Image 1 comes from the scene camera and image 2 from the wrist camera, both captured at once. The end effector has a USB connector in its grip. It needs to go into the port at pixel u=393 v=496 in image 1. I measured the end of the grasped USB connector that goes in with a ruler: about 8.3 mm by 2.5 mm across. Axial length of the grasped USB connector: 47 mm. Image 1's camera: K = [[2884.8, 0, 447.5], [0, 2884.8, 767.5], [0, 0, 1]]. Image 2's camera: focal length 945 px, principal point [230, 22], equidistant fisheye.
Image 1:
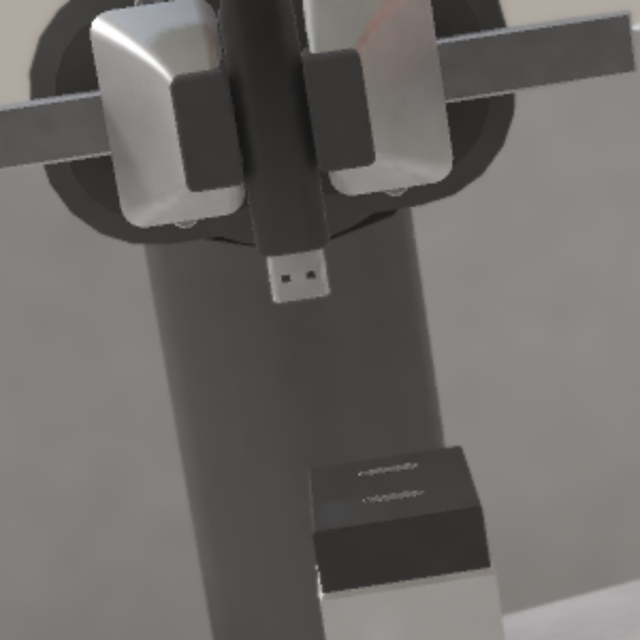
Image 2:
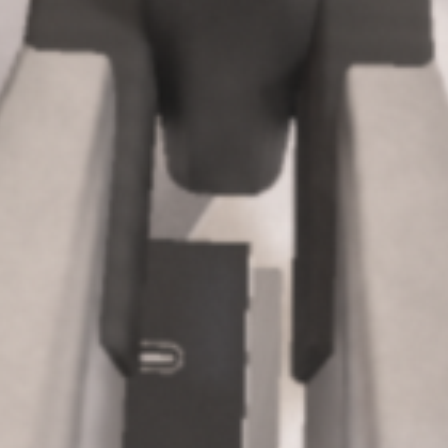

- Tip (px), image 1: [301, 298]
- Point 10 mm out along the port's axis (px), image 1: [383, 433]
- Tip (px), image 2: [223, 184]
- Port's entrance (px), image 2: [146, 356]
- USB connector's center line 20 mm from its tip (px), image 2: [226, 101]
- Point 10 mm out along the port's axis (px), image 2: [140, 344]
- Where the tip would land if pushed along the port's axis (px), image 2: [219, 268]
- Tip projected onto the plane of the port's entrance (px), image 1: [337, 523]

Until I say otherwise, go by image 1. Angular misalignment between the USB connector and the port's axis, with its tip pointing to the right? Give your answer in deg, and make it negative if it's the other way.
0.0

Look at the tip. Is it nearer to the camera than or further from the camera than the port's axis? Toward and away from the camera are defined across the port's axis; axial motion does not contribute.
Nearer

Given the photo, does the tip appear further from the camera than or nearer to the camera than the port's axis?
Nearer

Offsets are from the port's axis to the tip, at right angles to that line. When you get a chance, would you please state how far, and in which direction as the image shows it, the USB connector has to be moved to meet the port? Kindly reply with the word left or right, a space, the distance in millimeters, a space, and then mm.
right 9.0 mm

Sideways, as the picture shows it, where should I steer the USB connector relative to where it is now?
Further right
